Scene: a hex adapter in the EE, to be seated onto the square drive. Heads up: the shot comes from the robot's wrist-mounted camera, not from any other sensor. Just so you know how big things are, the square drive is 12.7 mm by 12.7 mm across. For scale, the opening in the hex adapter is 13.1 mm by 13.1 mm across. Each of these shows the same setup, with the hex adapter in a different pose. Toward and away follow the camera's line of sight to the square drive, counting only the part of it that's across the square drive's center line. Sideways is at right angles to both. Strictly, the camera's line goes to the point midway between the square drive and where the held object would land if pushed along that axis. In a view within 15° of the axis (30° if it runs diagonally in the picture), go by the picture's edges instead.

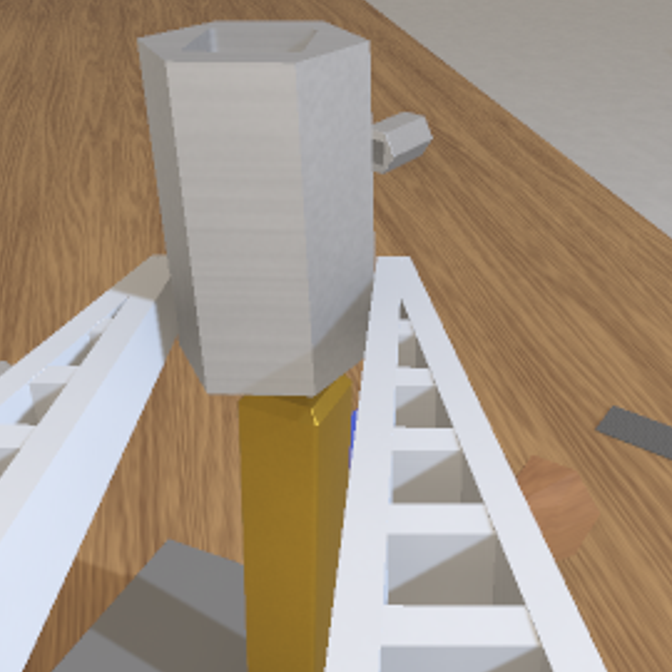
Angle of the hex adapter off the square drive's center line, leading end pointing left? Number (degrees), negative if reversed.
-3
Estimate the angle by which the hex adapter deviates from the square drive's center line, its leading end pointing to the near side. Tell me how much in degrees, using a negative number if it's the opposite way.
2
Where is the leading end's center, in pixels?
(277, 348)
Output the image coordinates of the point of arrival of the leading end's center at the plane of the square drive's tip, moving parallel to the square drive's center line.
(278, 404)

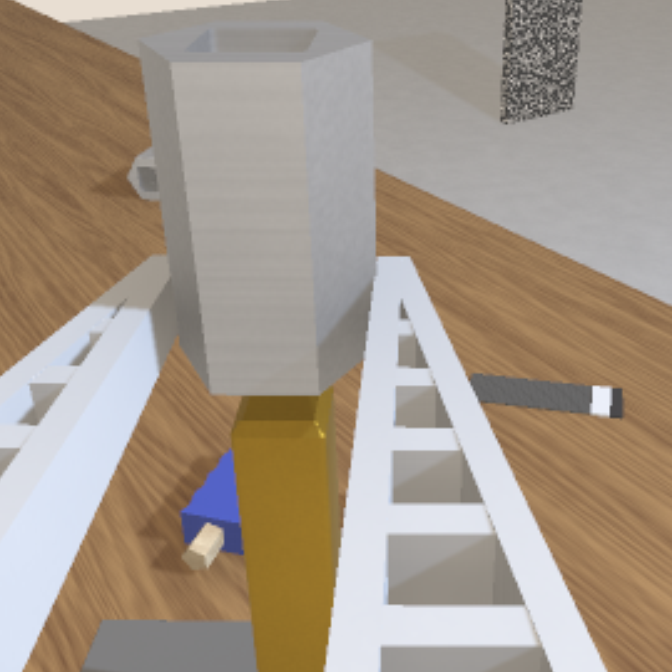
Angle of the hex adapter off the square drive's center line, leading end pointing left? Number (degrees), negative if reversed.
0
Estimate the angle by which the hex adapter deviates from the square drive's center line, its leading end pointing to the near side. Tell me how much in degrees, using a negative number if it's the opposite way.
0
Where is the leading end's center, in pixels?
(279, 348)
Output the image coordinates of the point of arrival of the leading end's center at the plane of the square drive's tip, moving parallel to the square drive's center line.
(283, 400)

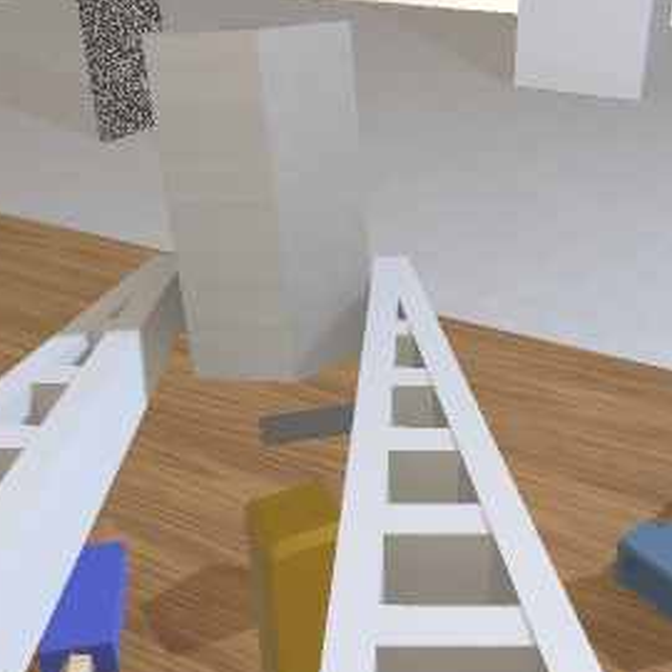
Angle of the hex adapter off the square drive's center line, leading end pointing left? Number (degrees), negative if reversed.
-2
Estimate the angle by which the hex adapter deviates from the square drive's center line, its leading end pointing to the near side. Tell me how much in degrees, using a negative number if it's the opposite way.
9
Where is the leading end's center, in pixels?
(280, 345)
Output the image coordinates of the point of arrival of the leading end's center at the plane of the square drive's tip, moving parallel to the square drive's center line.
(291, 497)

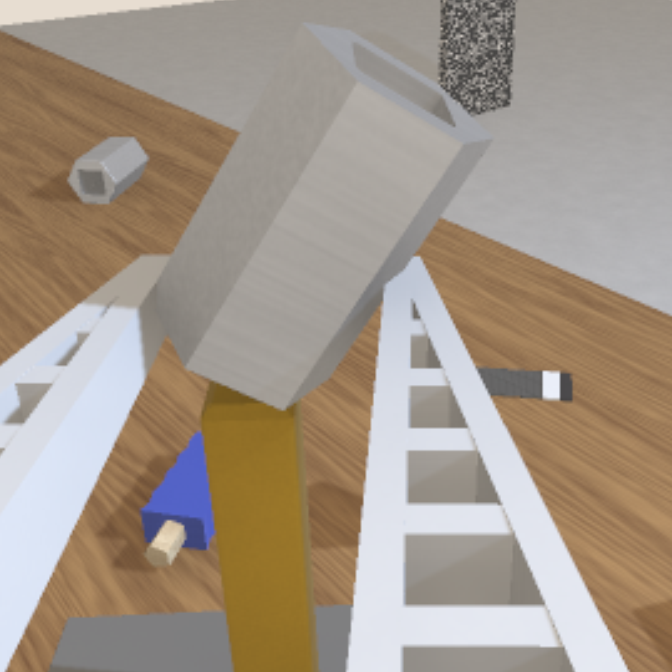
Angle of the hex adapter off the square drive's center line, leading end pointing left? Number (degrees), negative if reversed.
32
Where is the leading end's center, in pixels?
(240, 341)
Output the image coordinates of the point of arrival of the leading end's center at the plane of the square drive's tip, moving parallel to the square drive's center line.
(246, 398)

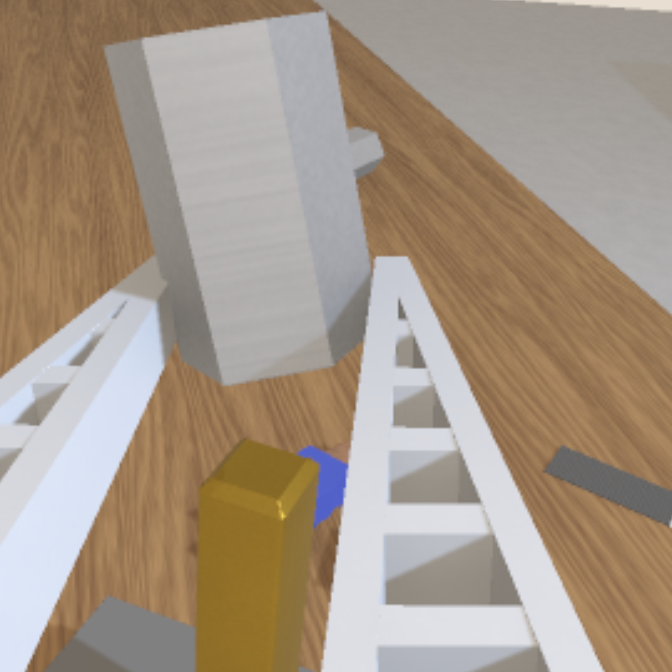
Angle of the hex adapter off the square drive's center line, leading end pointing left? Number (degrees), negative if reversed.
-15
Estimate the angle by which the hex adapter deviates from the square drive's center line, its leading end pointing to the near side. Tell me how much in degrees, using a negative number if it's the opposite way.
12
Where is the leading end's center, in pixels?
(282, 344)
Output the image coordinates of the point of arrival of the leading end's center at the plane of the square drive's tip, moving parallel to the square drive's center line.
(275, 450)

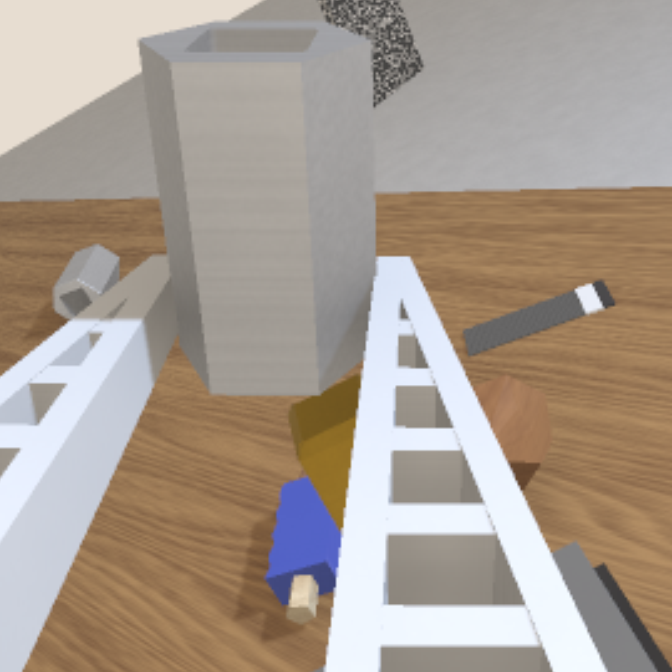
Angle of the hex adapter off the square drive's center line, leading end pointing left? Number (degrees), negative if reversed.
21
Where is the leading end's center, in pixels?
(279, 348)
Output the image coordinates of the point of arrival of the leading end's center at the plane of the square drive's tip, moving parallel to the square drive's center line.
(311, 407)

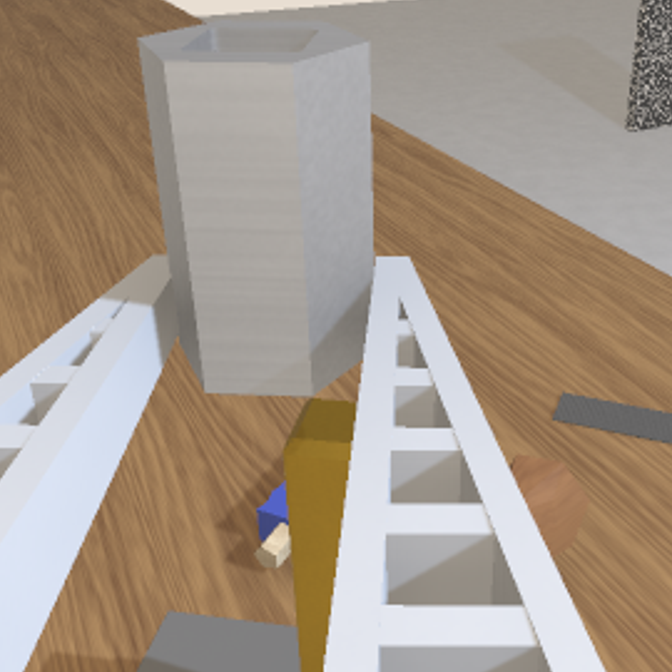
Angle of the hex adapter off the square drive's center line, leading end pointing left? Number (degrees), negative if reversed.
0
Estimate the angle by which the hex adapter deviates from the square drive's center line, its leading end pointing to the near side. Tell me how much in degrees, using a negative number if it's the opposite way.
0
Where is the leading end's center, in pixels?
(277, 348)
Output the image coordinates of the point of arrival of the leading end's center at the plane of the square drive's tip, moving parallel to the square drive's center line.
(282, 412)

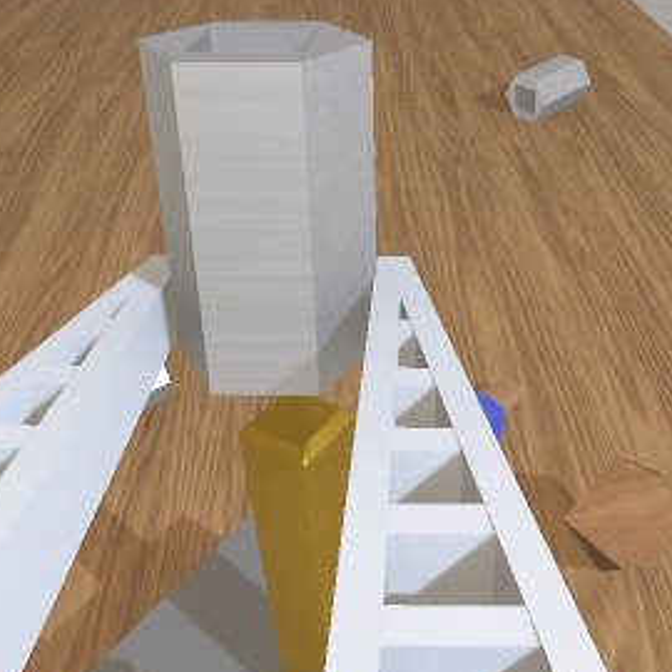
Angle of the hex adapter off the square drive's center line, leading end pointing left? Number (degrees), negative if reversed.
3
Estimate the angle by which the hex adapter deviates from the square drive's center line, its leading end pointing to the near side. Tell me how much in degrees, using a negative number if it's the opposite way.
6
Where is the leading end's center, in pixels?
(279, 348)
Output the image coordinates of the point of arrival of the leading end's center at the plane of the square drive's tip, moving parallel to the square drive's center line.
(290, 431)
